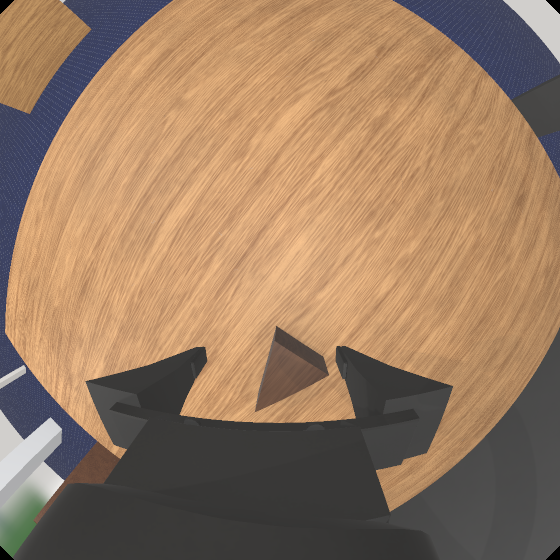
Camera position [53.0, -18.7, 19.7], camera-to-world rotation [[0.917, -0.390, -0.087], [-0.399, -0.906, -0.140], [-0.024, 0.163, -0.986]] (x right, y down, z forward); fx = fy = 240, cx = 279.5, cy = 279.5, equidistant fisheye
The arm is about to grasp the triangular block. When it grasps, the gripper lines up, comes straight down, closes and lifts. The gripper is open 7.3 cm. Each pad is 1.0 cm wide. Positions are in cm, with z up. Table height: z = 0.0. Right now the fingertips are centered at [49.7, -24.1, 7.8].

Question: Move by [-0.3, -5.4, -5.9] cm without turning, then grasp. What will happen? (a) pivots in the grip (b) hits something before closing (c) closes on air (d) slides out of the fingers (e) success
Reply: e

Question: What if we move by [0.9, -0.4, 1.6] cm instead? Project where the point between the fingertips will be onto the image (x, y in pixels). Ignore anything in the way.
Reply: [288, 369]

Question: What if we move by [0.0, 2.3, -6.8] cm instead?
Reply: [263, 291]

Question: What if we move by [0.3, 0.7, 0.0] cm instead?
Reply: [268, 343]

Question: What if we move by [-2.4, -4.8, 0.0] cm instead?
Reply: [266, 425]
